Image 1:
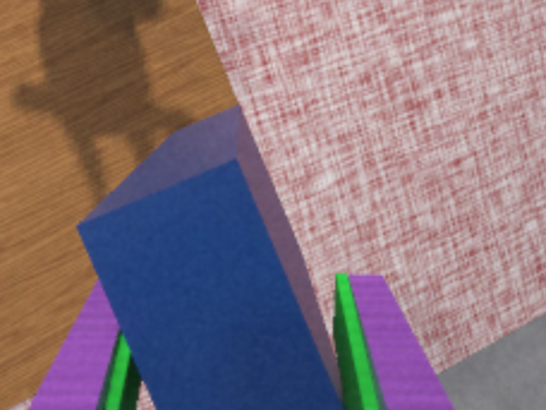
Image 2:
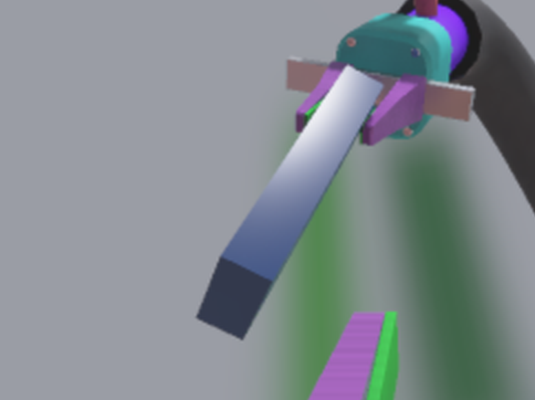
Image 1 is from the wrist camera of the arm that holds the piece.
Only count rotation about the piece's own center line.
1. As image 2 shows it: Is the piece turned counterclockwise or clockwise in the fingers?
Clockwise
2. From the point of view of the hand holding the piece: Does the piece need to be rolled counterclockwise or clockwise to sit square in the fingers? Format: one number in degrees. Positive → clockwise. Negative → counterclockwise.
23.0
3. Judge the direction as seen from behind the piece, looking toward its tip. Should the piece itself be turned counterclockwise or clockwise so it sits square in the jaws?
Clockwise
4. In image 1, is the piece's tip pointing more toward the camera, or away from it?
Away
